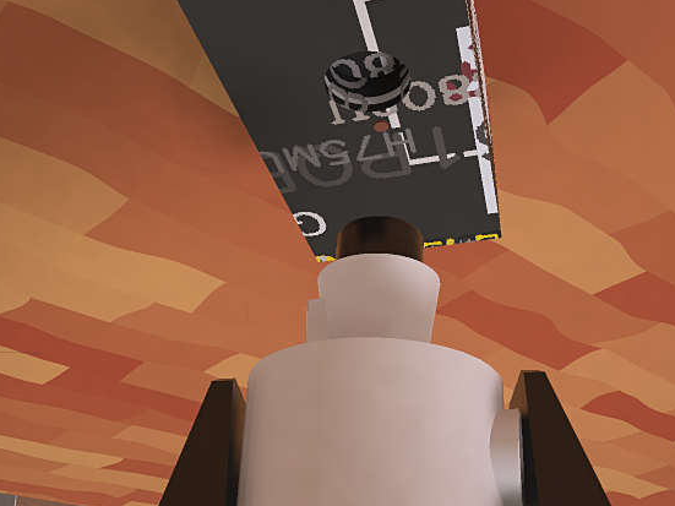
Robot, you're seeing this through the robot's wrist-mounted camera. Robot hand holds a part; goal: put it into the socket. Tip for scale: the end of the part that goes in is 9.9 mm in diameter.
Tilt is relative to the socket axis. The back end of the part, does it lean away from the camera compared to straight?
Yes
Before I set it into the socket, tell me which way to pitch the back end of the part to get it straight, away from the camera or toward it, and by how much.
Toward the camera by 2°
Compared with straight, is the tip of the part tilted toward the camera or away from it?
The tip is tilted 2° toward the camera.
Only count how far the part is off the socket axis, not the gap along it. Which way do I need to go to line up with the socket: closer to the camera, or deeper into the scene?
Deeper into the scene.
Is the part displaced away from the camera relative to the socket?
No
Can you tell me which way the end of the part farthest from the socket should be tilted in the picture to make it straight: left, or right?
Right
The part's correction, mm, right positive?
-1 mm
